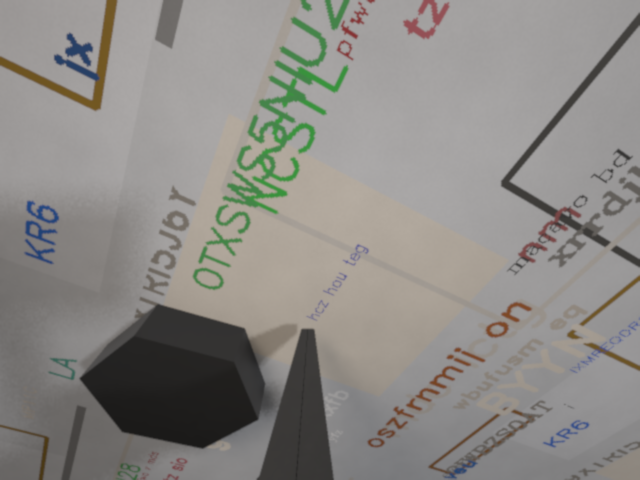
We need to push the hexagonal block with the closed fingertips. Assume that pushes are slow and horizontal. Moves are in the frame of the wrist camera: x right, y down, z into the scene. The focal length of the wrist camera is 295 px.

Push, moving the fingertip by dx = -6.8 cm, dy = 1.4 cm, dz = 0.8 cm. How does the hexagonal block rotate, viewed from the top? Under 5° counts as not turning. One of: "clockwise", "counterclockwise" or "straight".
counterclockwise

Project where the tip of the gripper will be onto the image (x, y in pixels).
(165, 356)

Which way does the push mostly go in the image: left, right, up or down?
left

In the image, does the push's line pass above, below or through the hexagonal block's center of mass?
Above it

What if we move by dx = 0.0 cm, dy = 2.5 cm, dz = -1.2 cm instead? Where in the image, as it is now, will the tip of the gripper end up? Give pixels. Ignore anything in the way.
(306, 402)

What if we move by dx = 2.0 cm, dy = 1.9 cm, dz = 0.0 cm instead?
(351, 374)

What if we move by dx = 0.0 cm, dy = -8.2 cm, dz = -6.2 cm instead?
(297, 67)
